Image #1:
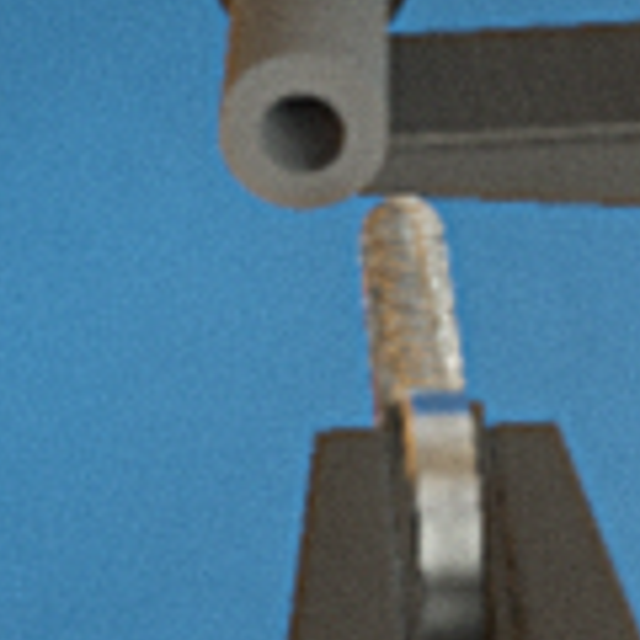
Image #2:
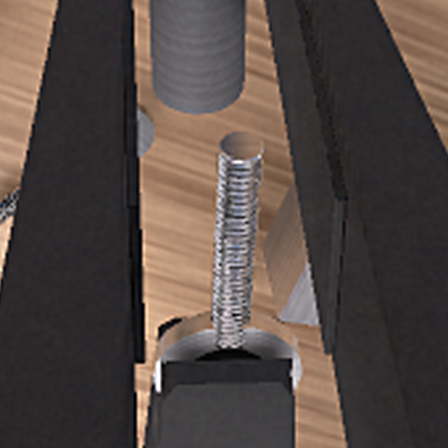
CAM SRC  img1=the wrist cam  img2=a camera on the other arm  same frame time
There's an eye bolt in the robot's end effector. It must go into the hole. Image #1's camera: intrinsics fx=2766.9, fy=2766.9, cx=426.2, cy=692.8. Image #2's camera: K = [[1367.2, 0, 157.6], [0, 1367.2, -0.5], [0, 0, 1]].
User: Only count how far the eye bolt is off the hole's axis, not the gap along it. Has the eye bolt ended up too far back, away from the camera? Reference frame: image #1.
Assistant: Yes
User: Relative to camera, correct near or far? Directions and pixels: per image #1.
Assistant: Near
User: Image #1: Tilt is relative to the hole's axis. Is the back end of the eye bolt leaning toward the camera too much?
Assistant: Yes
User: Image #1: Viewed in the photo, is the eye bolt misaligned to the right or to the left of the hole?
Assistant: Right
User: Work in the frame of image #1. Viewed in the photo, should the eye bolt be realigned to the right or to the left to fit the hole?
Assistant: Left
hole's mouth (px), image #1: (302, 133)
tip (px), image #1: (400, 232)
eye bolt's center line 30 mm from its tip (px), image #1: (438, 579)
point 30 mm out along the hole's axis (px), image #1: (285, 480)
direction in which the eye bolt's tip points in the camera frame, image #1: [-0.06, -0.58, 0.81]
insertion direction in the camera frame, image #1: [-0.01, -0.61, 0.79]
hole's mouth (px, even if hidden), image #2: (198, 81)
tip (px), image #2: (241, 145)
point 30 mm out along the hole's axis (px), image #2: (198, 294)
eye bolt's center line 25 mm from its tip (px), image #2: (229, 331)
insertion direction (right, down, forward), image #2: [-0.02, -0.76, -0.65]
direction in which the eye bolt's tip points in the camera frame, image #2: [0.01, -0.79, -0.62]
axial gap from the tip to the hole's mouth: 3.4 mm
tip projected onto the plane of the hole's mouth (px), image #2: (242, 117)
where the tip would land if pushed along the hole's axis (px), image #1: (400, 198)
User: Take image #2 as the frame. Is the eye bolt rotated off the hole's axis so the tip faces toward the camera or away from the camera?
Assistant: away
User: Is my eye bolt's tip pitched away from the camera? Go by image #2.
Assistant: Yes.
